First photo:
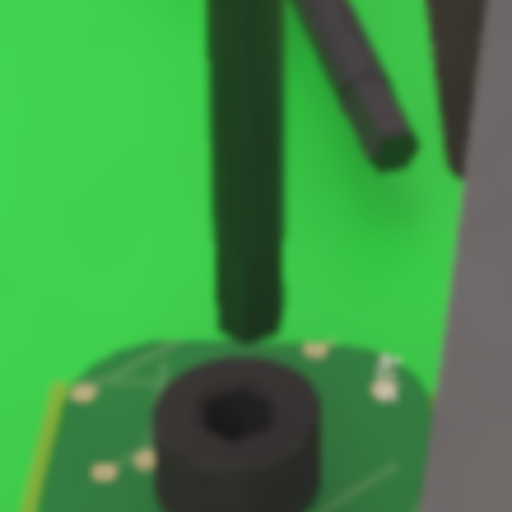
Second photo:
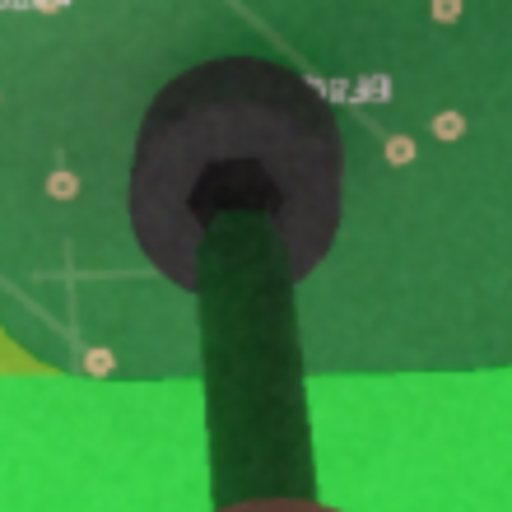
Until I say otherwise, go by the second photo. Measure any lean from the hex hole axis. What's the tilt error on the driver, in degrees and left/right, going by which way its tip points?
4.2° left
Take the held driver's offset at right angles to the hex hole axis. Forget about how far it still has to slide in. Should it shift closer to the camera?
No
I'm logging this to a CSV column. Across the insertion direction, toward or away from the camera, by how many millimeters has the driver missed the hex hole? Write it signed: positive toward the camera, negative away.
1.5
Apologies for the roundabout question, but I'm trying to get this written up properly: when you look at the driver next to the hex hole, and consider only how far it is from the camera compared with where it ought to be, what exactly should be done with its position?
Move it farther from the camera
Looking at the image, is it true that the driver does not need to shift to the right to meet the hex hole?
Yes
